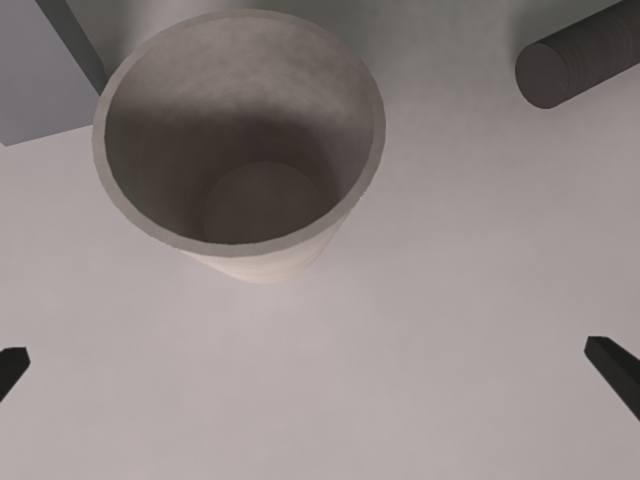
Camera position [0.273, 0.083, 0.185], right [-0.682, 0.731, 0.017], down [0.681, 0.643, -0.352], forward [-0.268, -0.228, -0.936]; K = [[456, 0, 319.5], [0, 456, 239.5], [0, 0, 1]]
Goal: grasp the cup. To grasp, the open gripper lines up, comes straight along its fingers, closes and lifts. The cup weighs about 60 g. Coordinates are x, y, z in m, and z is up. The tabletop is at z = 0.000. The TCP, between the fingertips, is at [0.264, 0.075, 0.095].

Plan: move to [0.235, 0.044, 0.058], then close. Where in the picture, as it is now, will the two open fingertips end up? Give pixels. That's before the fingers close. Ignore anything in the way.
[124, 220] and [480, 216]

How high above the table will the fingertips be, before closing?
0.058 m

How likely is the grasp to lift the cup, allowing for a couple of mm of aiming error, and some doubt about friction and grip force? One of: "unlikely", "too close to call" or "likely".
unlikely
